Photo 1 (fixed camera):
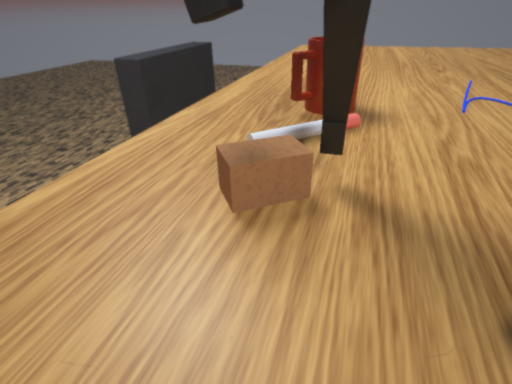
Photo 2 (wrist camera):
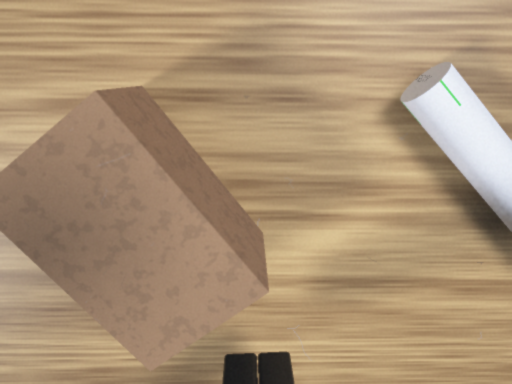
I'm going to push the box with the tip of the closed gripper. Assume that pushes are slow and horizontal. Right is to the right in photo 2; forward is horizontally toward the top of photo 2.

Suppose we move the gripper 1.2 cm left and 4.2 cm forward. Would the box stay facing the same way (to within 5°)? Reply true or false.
false

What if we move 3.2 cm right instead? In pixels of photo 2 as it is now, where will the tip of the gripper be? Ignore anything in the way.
[362, 373]
